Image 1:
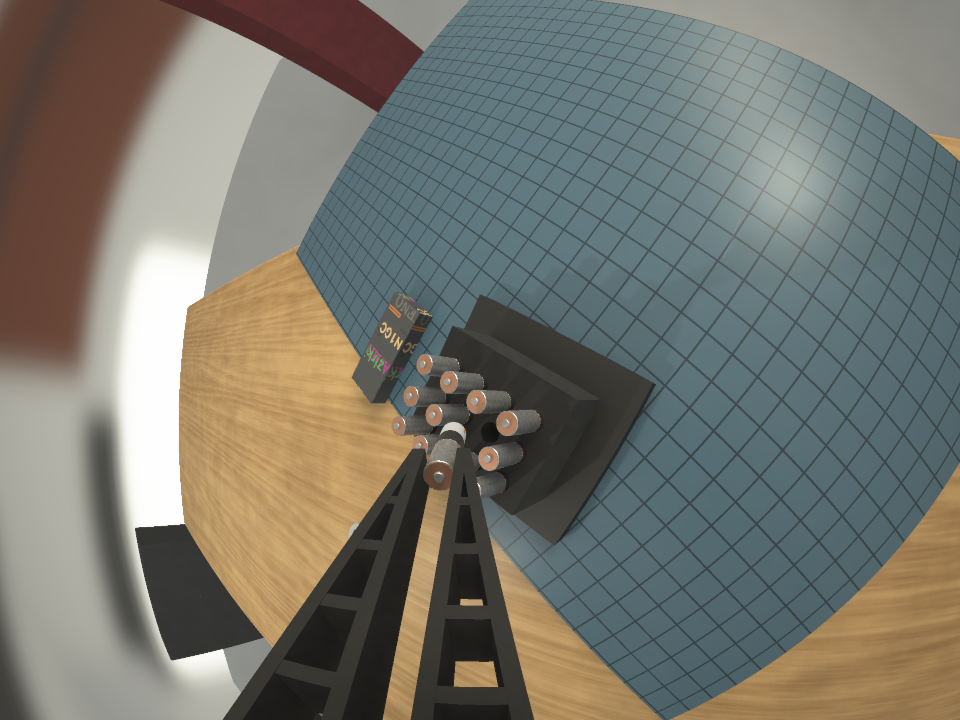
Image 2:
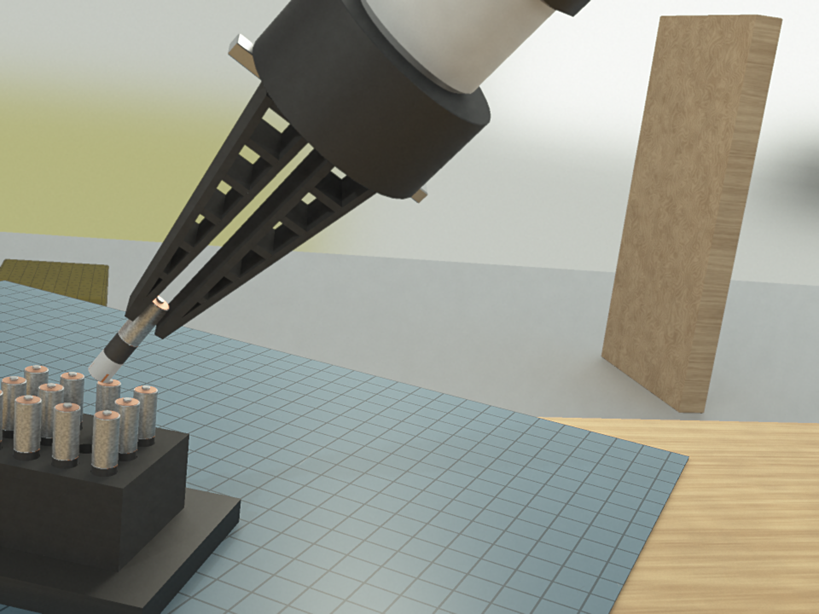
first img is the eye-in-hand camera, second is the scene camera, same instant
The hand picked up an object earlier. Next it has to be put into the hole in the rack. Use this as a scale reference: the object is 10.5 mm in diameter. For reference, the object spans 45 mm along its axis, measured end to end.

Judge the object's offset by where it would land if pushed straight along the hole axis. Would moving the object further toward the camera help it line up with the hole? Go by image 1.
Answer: No
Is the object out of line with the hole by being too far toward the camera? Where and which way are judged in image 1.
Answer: Yes
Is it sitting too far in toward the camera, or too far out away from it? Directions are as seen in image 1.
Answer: Too far in toward the camera
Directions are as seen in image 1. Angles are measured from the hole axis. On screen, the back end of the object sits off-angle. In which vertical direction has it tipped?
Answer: Down
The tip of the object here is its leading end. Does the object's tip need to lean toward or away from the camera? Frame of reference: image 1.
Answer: It needs to lean toward the camera.
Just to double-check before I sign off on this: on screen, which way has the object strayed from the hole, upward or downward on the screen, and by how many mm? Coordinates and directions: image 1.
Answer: Upward, 1.3 mm
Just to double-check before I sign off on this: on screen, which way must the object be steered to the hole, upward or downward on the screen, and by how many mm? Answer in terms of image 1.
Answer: Downward, 1.3 mm
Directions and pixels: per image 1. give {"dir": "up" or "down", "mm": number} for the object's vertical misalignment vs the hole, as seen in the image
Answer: {"dir": "up", "mm": 1.3}
